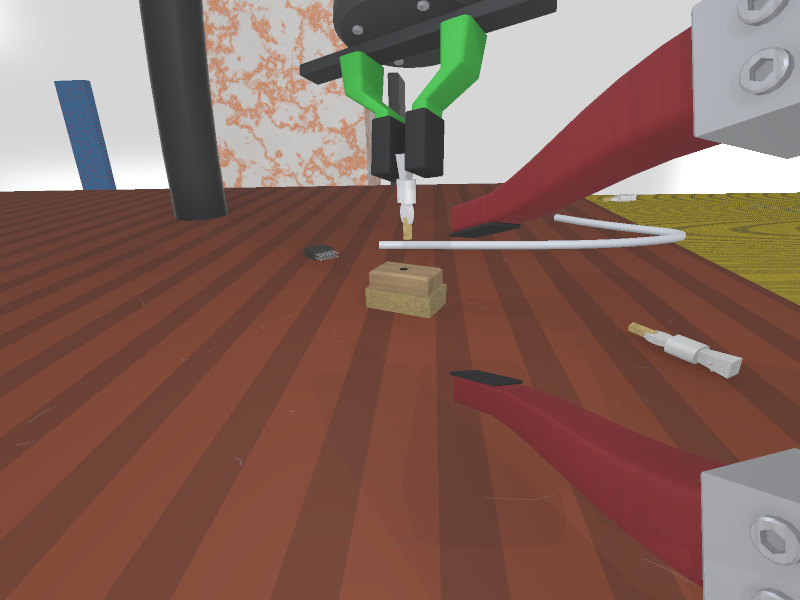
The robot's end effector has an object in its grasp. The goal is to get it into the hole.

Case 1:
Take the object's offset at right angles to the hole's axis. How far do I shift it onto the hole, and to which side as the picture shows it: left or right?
2.2 mm to the left
